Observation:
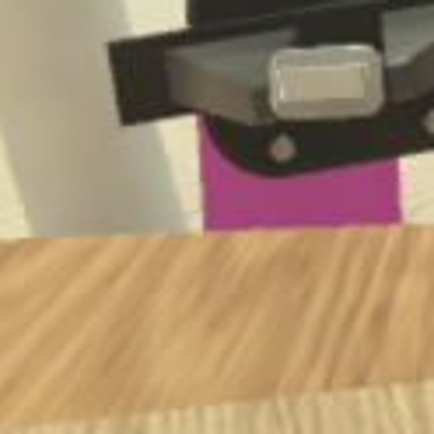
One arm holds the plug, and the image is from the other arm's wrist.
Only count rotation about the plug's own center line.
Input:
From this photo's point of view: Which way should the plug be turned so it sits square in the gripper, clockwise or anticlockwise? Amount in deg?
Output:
Anticlockwise, 7°
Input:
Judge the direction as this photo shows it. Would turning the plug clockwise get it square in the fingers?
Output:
No
